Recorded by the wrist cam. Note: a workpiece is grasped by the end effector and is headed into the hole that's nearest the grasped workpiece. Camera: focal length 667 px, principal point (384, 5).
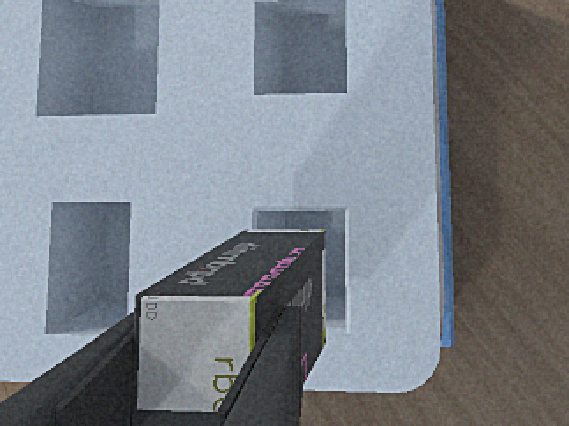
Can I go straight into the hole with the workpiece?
Yes. It's lined up and straight, so push it straight in.

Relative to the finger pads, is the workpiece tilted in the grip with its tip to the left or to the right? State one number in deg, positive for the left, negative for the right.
-1

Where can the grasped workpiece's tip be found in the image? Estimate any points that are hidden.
(284, 285)

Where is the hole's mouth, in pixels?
(300, 269)

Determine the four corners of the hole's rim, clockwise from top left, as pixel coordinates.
(256, 211), (344, 211), (345, 330), (255, 328)

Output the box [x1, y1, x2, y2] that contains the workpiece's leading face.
[246, 232, 323, 340]

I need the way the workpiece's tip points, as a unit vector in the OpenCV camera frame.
[0.11, 0.14, 0.98]

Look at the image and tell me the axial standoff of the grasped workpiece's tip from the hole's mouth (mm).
15.9 mm

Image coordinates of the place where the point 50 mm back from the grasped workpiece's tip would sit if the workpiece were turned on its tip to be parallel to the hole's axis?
(211, 360)

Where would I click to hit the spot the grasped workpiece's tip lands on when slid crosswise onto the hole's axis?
(284, 285)

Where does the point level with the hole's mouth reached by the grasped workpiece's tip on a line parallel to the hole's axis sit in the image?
(299, 269)
